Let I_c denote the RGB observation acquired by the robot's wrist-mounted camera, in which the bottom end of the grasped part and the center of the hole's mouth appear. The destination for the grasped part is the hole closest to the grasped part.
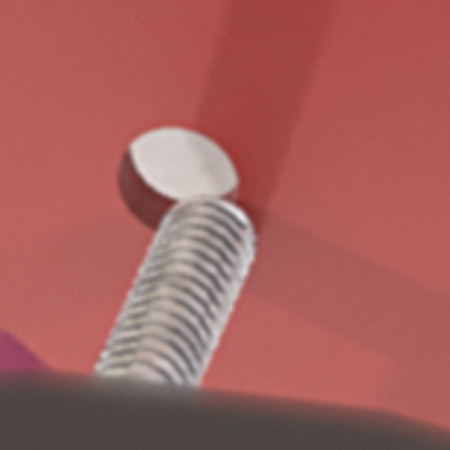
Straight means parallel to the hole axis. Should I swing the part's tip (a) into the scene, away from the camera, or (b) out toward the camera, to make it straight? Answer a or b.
a

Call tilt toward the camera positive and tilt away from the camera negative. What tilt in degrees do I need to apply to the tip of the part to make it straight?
-2°

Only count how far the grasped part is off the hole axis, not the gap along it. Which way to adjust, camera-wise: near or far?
Near.

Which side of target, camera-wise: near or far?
Far.

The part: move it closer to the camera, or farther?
Closer

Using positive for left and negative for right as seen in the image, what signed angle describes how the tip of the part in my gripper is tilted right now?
-3°

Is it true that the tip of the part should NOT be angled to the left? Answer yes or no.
no

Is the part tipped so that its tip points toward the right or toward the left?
Its tip points toward the right.

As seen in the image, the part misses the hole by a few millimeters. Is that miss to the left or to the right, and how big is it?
To the right, 2 mm
